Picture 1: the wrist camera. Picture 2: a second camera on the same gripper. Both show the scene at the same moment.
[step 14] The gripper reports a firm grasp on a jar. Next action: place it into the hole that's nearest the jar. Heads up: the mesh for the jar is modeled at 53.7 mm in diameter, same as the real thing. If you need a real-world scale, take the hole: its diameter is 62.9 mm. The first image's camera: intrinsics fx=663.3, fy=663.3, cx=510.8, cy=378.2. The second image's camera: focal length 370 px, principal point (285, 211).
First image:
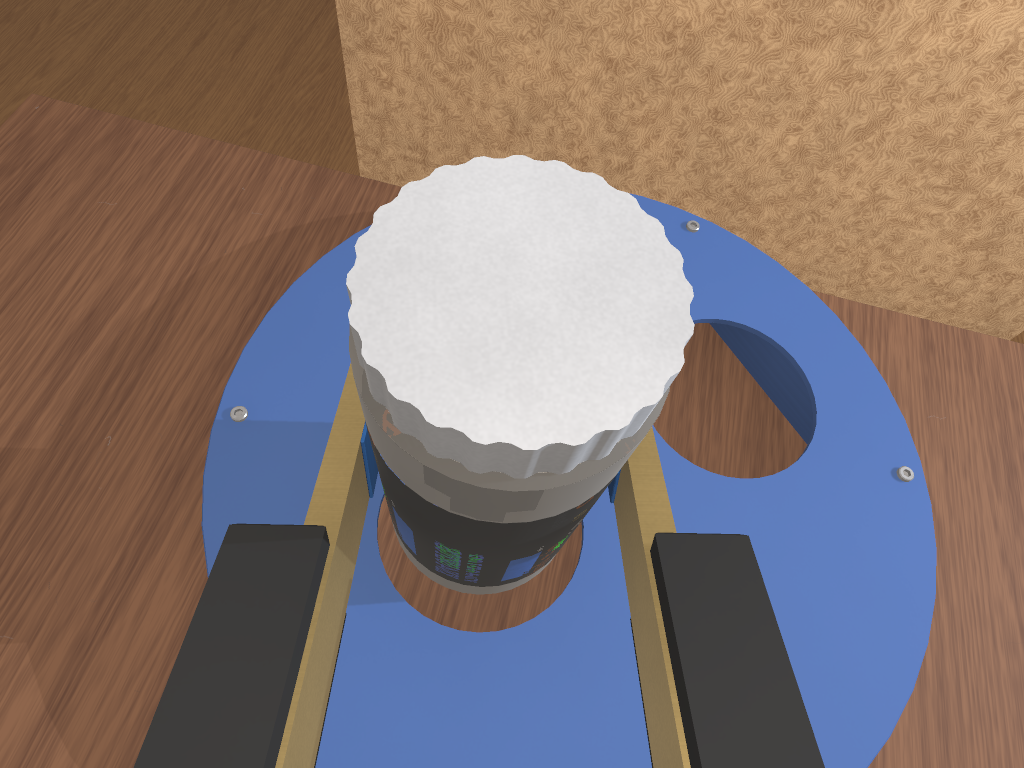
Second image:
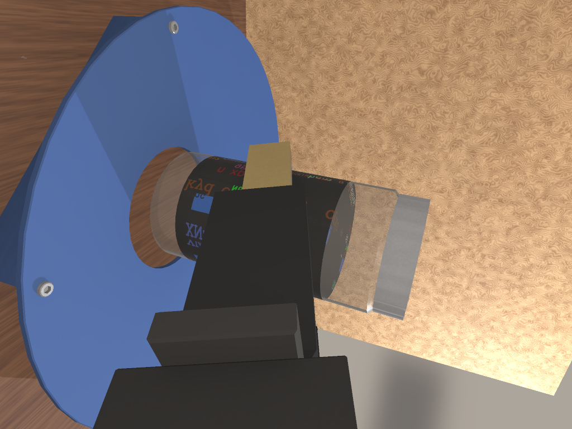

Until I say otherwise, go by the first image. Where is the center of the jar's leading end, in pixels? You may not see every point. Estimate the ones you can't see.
(481, 503)

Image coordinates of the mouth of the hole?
(481, 522)

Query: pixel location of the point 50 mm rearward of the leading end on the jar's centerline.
(492, 445)

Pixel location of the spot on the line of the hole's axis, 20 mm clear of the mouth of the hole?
(485, 501)

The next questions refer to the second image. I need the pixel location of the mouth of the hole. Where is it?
(173, 208)

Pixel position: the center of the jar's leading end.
(183, 202)

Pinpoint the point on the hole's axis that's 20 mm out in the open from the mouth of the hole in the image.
(207, 215)

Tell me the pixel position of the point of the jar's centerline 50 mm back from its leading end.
(270, 224)

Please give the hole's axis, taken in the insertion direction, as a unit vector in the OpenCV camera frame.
[-0.94, -0.18, 0.30]

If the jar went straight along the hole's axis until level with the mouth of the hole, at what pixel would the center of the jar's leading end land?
(178, 201)

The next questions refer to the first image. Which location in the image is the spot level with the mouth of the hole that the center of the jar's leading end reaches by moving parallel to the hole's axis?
(480, 506)

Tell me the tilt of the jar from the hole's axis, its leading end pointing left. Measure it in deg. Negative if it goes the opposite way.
0

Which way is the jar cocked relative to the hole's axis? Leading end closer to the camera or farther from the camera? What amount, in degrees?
Farther, 3°

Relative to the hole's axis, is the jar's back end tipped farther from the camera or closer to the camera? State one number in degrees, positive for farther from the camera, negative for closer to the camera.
-3

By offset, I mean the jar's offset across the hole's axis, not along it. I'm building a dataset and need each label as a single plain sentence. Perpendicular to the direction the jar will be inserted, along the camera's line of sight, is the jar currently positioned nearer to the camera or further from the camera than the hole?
It is positioned further from the camera.

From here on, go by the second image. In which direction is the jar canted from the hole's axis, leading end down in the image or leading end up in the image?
Up

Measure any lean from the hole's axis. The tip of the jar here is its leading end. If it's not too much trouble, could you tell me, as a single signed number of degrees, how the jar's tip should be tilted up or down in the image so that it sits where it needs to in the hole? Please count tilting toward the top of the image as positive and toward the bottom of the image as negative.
-2°

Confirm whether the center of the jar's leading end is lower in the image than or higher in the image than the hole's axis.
Higher
